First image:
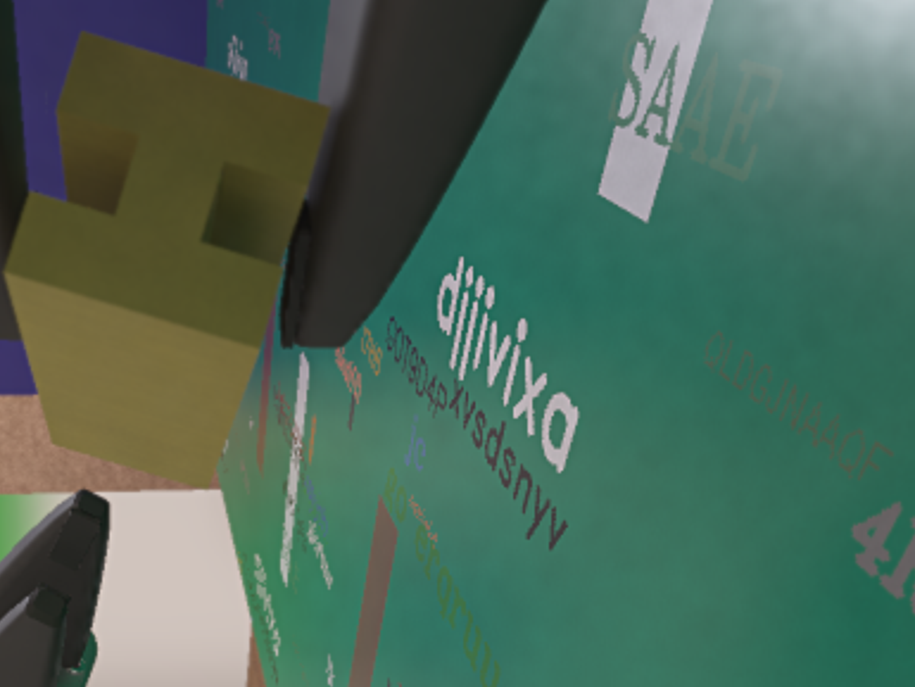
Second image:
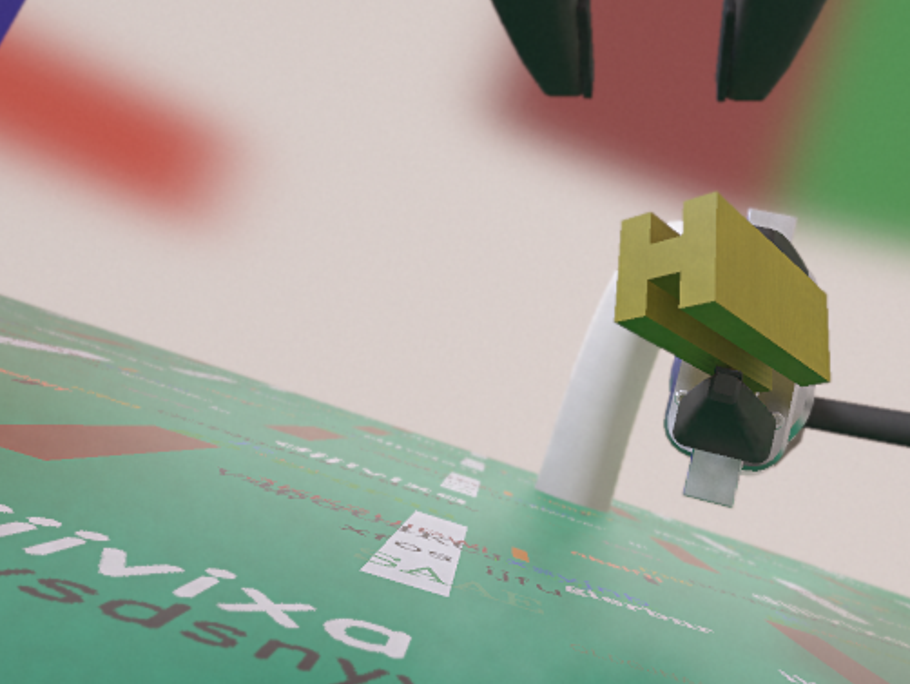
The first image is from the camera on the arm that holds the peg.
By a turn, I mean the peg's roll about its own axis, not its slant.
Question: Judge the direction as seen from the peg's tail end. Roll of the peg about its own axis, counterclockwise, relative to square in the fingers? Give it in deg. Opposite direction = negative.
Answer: -15
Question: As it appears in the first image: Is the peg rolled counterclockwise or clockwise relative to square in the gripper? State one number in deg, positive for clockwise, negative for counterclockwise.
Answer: 15
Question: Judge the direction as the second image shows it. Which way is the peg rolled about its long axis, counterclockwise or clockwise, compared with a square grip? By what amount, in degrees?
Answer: Counterclockwise, 15 degrees
